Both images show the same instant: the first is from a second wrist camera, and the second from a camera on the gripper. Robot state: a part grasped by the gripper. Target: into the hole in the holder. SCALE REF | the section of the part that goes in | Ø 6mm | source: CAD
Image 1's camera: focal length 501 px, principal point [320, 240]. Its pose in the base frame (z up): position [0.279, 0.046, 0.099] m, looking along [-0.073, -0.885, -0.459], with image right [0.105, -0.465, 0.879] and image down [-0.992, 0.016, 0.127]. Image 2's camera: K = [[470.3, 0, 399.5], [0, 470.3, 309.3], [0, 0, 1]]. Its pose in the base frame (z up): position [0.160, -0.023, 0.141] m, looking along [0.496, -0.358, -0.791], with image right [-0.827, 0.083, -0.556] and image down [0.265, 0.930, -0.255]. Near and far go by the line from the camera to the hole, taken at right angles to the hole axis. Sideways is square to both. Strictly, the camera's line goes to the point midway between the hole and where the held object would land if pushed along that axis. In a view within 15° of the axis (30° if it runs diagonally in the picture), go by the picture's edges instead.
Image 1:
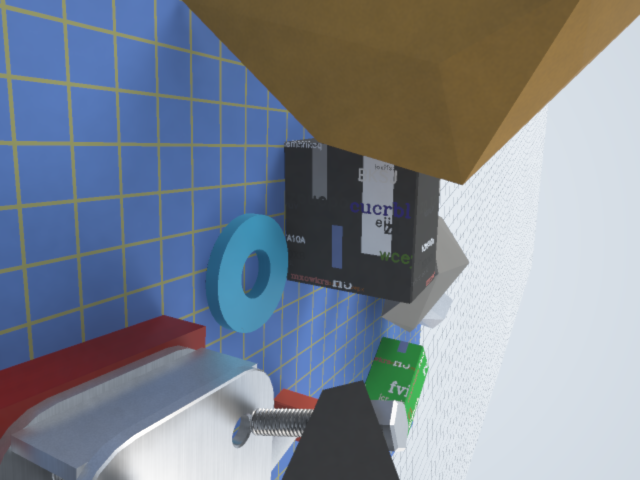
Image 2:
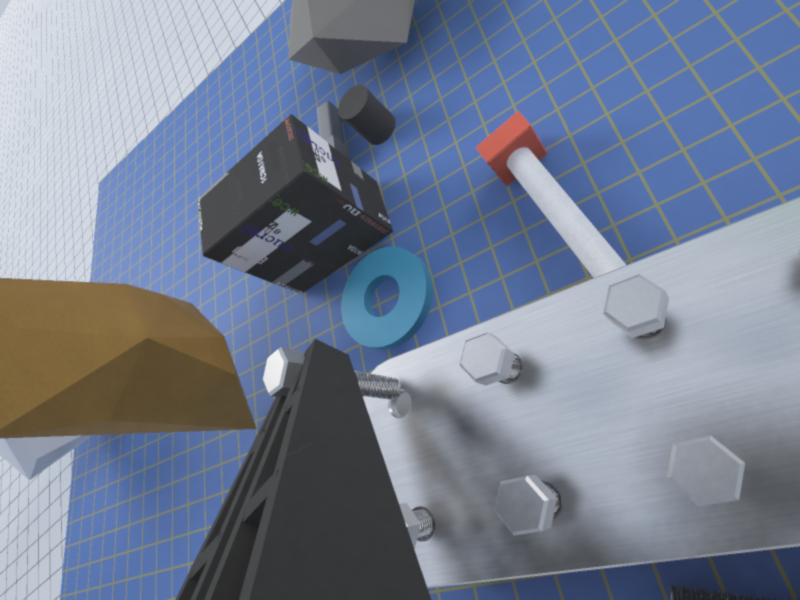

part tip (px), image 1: [256, 421]
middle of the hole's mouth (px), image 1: [242, 430]
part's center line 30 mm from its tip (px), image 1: [380, 425]
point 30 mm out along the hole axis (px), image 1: [367, 477]
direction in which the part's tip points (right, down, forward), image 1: [-0.89, 0.13, 0.43]
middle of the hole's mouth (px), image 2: [399, 403]
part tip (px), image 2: [393, 388]
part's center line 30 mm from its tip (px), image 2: [291, 373]
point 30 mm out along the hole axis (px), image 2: [319, 389]
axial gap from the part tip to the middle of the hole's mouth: 0.9 mm
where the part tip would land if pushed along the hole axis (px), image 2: [395, 389]
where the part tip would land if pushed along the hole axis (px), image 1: [253, 420]

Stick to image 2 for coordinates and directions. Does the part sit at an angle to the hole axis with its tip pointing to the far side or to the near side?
near side

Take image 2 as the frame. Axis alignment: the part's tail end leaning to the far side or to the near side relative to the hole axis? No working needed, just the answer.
far side

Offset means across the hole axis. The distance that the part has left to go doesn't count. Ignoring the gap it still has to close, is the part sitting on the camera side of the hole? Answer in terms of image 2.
No

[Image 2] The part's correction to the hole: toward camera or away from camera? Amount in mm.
Toward camera, 2.2 mm.

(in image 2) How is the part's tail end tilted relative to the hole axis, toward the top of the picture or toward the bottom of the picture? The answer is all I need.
down

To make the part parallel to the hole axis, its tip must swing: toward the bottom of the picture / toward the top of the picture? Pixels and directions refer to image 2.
down

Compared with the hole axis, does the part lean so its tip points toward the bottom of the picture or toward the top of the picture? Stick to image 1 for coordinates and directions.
down

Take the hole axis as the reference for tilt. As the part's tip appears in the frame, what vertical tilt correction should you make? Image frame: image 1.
Tip tilted up
